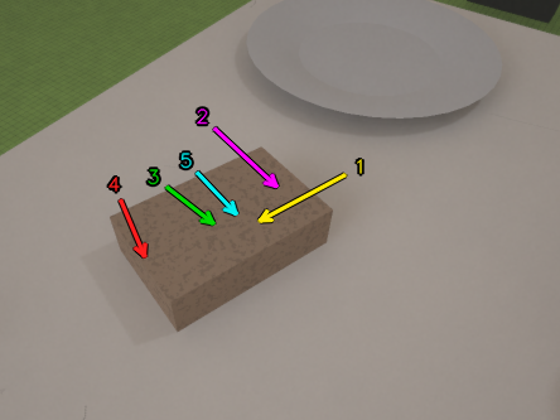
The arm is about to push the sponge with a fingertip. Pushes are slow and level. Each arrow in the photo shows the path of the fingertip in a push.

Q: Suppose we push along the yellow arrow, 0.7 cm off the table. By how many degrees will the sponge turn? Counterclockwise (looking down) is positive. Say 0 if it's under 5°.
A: 0
